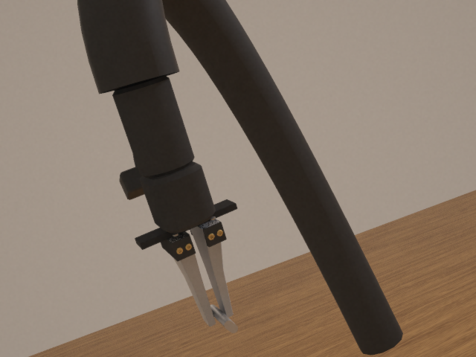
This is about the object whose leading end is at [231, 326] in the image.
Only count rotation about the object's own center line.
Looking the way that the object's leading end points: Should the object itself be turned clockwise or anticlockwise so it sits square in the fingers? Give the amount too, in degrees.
30.9° anticlockwise
